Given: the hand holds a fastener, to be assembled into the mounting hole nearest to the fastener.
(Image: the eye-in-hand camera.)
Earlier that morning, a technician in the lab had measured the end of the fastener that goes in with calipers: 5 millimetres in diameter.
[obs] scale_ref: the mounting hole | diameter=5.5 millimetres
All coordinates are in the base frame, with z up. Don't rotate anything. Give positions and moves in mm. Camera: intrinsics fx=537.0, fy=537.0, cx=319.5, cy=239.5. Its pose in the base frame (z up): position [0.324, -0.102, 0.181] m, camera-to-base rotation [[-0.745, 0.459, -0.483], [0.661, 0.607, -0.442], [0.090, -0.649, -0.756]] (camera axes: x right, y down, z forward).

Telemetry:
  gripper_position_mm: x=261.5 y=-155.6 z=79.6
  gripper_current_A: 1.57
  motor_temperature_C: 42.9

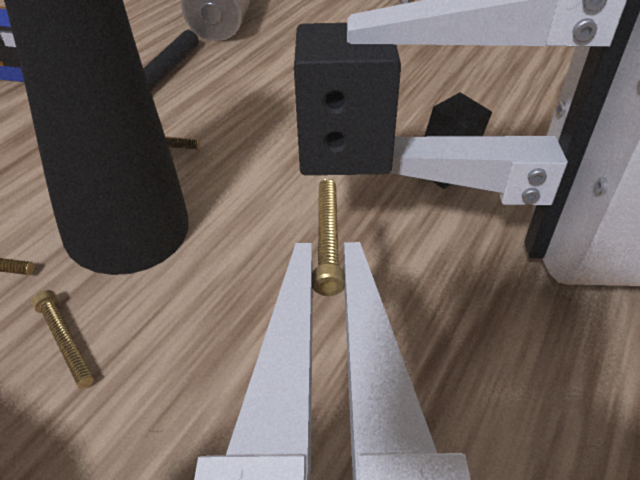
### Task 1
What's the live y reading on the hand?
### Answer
-155.6
